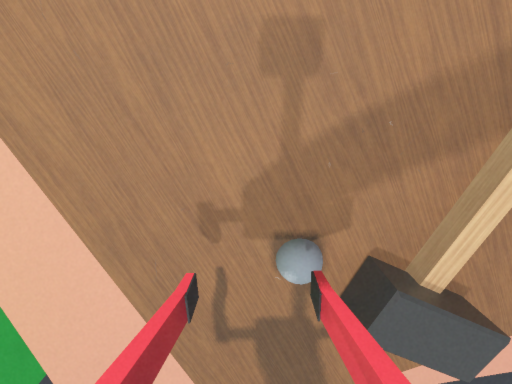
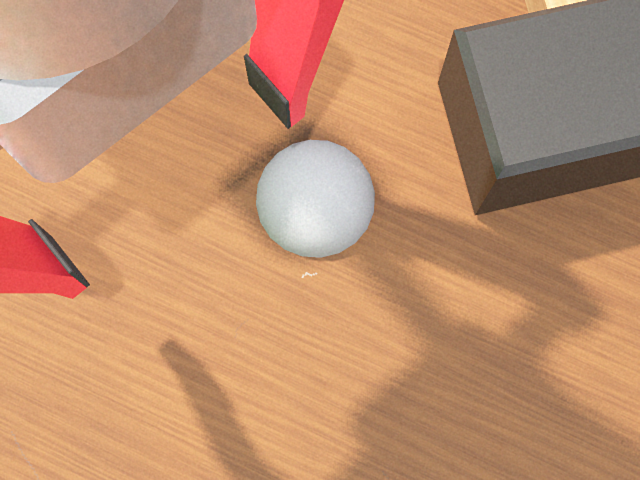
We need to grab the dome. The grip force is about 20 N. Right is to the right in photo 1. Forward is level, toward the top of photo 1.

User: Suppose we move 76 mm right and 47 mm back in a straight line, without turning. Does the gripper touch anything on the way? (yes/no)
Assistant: no
